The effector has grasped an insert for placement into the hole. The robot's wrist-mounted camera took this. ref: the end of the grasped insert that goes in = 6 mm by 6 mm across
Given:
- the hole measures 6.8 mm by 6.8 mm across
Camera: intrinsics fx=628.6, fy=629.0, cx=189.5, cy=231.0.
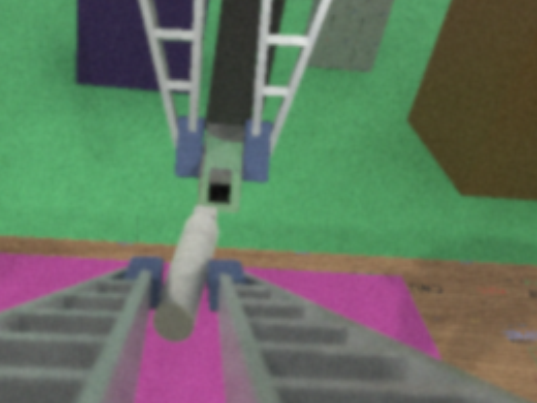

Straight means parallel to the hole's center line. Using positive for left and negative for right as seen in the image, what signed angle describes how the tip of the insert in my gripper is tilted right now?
-5°
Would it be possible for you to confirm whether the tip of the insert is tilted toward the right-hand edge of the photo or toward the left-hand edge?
It is tilted toward the right-hand edge.
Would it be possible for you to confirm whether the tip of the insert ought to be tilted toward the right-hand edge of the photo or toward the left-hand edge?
It ought to be tilted toward the left-hand edge.
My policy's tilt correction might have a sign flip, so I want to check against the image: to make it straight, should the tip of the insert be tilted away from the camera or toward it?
The tip should be tilted toward the camera.
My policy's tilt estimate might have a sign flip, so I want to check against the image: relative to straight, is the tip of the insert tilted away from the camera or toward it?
The tip is tilted away from the camera.
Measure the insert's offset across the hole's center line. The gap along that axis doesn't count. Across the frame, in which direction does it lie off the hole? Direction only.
left
